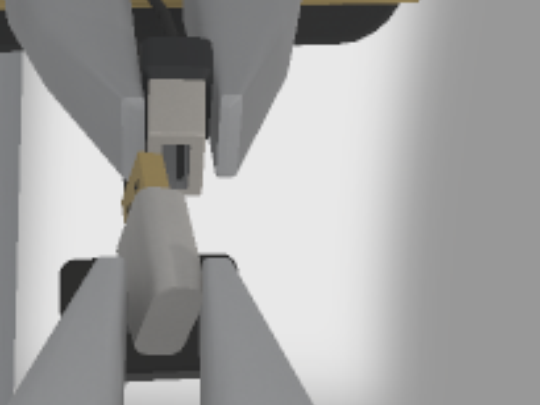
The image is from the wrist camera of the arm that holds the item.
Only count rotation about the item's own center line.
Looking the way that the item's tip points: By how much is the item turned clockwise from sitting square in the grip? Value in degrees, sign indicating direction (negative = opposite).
16

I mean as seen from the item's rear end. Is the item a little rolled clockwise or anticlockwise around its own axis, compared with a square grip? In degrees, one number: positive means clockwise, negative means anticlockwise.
16
